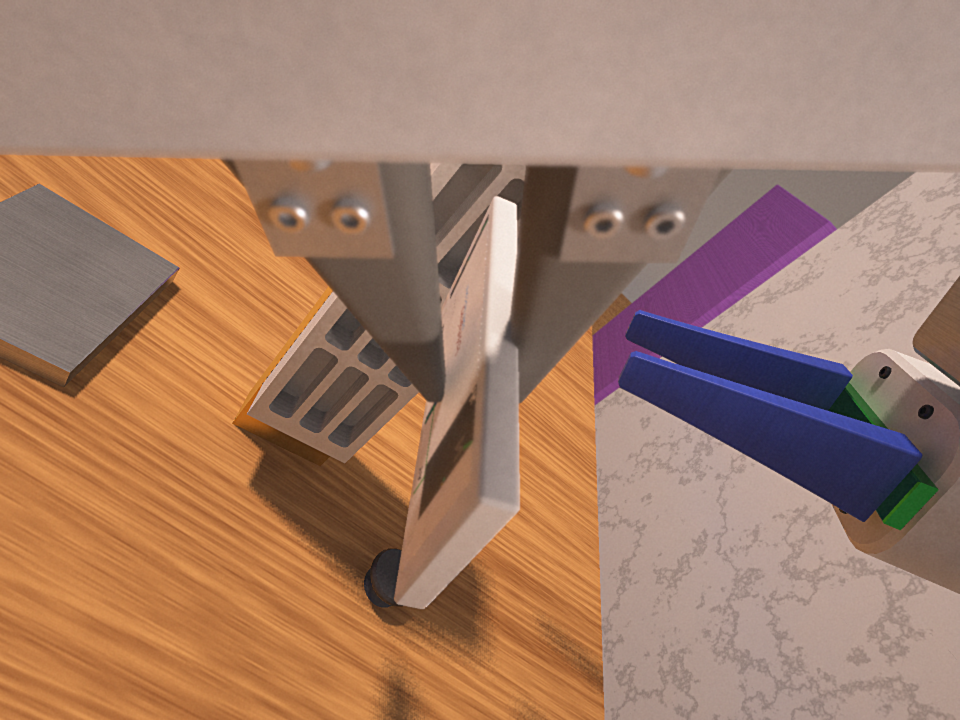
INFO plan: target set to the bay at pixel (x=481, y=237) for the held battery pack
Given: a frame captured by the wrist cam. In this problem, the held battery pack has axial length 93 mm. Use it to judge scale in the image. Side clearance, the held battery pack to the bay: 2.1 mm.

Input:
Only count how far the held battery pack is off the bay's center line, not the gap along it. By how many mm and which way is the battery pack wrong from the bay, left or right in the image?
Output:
1 mm left
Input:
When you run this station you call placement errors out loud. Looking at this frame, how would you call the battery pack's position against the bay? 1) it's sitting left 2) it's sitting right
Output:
1
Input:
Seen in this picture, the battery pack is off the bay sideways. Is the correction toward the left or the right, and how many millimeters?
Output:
Toward the right, 1 mm
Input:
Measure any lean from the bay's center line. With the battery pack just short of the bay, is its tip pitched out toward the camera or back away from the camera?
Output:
Out toward the camera
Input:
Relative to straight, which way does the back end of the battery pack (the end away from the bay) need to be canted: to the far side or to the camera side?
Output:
Camera side
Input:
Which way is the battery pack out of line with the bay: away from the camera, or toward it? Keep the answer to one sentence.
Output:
It is out of line toward the camera.
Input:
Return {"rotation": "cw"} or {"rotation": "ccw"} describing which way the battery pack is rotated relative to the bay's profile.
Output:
{"rotation": "ccw"}
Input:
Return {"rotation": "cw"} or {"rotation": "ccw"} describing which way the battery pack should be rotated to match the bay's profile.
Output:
{"rotation": "cw"}
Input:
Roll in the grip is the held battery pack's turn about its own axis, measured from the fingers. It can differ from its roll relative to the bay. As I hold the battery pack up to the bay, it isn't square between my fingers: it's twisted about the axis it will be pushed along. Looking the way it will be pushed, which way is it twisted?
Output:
Clockwise
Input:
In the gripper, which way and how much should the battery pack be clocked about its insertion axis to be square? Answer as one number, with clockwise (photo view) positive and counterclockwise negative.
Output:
-22°
